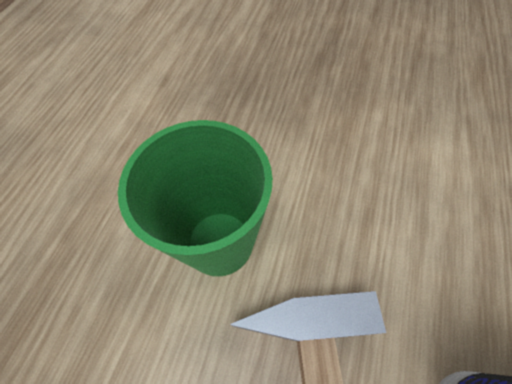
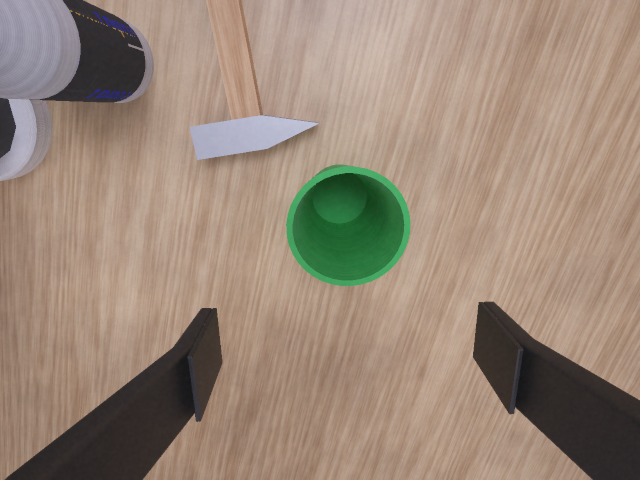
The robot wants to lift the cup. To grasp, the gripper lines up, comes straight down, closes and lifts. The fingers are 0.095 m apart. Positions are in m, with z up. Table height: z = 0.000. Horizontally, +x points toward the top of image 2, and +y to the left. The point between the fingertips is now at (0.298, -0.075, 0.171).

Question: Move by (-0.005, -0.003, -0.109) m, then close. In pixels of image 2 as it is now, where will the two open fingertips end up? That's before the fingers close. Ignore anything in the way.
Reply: (263, 251) and (414, 248)

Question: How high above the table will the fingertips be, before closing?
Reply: 0.062 m

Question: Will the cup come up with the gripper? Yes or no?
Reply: Yes
